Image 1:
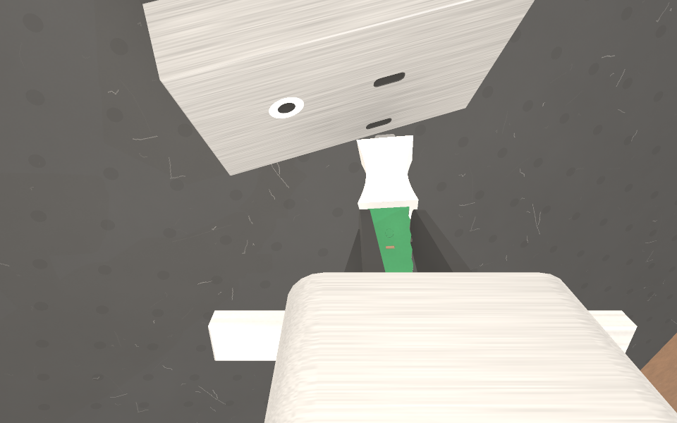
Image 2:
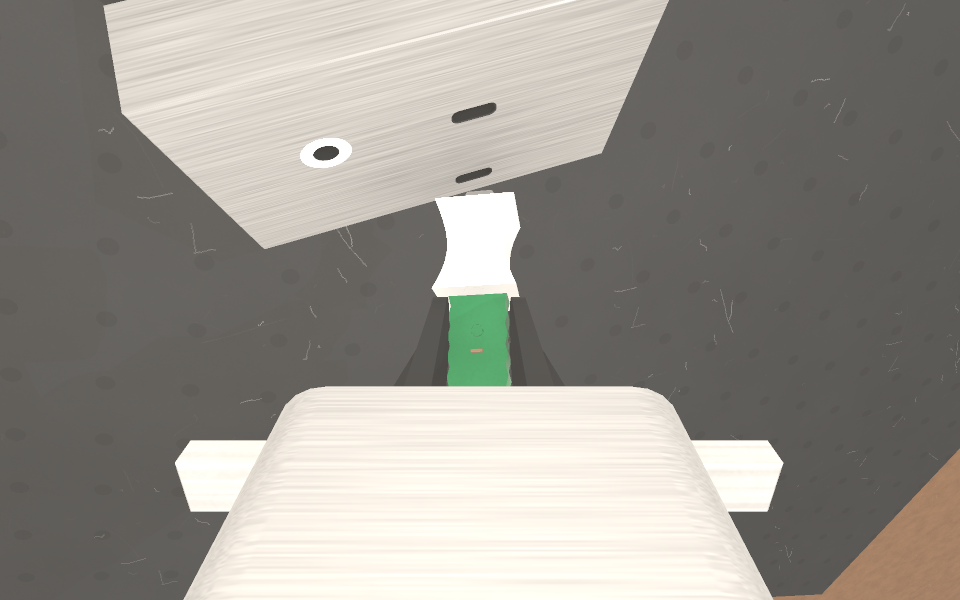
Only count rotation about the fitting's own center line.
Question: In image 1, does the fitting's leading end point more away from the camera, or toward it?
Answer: Away
